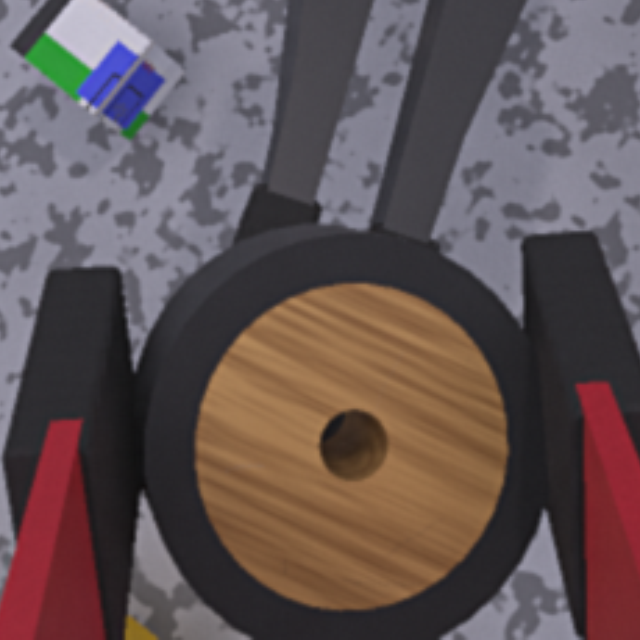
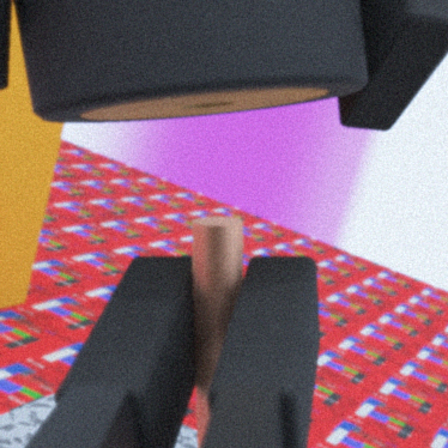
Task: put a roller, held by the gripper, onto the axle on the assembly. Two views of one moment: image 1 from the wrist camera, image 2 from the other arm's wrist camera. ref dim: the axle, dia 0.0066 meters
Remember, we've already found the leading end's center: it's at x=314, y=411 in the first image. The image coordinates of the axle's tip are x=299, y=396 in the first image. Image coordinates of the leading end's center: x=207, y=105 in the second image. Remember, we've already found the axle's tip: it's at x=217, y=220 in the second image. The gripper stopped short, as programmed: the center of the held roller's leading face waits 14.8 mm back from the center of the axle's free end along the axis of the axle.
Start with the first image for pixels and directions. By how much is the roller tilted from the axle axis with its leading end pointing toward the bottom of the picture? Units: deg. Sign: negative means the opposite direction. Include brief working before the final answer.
Leading end at x=314, y=411
20 mm back along its center line: x=350, y=442
If it were straight, that would be at x=328, y=413
The difference has a component of 28.7 px toward the bottom of the picture
At about 10.3 px/mm, that's 28.7 / 10.3 = 2.8 mm
Its back end leans asin(2.8 / 20) = 8° that way, so its leading end points toward the top of the picture
Answer: -8

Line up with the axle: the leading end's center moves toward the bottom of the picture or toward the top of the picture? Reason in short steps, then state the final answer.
Leading end at x=314, y=411, axle at x=299, y=396
Gap along the axis ≈ 14.8 mm
Pushed straight on, it lands at x=306, y=410
Its miss has a component of 13.7 px toward the bottom of the picture
Scale that way ≈ 8.54 px/mm
Offset = 13.7 / 8.54 = 1.6 mm
Answer: Up

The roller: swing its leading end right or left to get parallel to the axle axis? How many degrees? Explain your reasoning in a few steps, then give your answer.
Leading end at x=314, y=411
20 mm back along its center line: x=350, y=442
If it were straight, that would be at x=328, y=413
The difference has a component of 21.9 px right
At about 9.91 px/mm, that's 21.9 / 9.91 = 2.2 mm
Its back end leans asin(2.2 / 20) = 6° that way, so its leading end points left
Answer: Right, 6°
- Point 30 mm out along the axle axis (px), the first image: x=316, y=397
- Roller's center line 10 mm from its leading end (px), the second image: x=196, y=25
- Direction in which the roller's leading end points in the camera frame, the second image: [0.11, 0.98, 0.16]
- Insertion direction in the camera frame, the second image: [-0.04, 0.96, 0.26]
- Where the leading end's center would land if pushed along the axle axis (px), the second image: x=210, y=218

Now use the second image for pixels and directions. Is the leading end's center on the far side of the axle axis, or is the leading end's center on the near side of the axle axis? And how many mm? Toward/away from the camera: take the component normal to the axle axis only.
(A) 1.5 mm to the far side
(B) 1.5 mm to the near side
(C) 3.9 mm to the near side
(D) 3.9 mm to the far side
A

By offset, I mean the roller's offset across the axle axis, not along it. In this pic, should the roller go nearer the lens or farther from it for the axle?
Nearer
